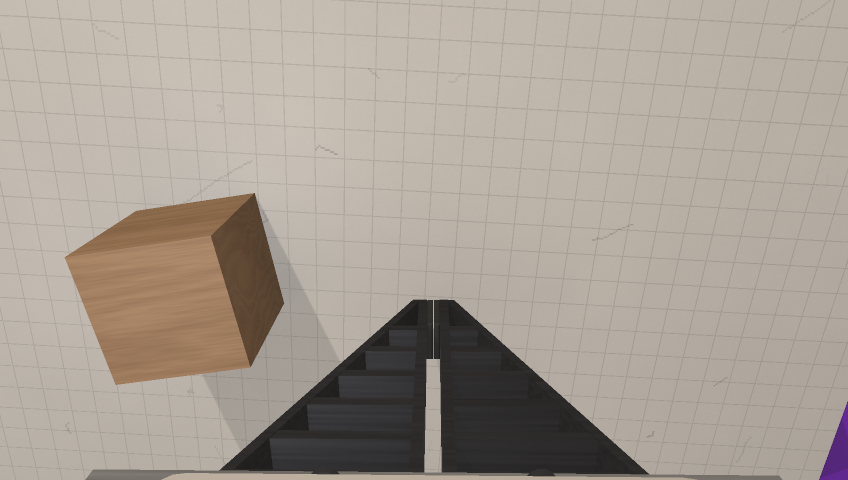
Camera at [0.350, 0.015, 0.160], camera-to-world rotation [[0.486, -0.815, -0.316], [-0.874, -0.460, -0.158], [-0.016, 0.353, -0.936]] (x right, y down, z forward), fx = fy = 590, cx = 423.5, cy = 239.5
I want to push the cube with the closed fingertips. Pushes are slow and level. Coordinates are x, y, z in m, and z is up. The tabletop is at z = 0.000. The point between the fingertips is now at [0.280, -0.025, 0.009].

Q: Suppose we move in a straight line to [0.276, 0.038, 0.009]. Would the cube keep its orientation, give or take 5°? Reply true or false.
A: false
